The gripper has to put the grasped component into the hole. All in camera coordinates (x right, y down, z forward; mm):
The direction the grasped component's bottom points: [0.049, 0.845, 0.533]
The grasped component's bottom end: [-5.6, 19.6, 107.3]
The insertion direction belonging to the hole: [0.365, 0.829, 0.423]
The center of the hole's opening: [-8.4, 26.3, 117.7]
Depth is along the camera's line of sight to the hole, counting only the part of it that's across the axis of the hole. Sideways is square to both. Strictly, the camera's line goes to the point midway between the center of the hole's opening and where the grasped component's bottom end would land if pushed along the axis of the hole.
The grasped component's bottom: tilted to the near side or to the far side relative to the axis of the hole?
Far side
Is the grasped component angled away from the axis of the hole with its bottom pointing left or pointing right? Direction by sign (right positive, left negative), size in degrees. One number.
-15.5
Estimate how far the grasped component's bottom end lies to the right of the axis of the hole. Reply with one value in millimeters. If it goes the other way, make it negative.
+4.0
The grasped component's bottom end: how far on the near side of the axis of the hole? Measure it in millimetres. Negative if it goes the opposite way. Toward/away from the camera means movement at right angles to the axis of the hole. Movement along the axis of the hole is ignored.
+8.0
